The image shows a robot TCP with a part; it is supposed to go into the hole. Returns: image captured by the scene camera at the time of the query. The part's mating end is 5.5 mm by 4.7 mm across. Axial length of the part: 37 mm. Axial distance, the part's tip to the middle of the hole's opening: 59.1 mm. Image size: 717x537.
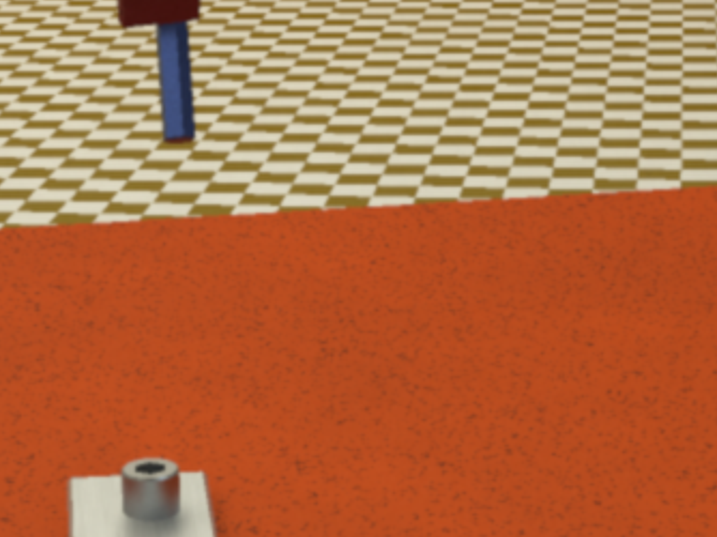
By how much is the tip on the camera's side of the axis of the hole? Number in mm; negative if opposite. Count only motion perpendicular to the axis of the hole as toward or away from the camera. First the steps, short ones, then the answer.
Tip at [179, 141], hole at [150, 468]
Gap along the axis ≈ 59.1 mm
Pushed straight in, it lands at [190, 485]
Its miss has a component of 18.8 px nearer to the camera
Scale that way ≈ 2.18 px/mm
Offset = 18.8 / 2.18 = 8.6 mm
=> 8.6

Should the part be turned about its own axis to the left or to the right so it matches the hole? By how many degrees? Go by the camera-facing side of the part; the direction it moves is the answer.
Unclear from this view: somewhere between 23 degrees left and 7 degrees right. A closer look or another angle would help.

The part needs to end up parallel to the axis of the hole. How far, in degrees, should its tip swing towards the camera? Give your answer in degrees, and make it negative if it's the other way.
-25

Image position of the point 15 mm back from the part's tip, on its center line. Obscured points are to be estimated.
[173, 49]

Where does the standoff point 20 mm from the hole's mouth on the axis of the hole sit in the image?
[146, 357]

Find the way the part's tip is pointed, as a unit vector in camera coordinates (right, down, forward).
[0.07, 0.99, -0.11]

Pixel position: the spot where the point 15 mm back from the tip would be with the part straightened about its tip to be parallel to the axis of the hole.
[176, 48]

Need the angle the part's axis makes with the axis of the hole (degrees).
25 degrees
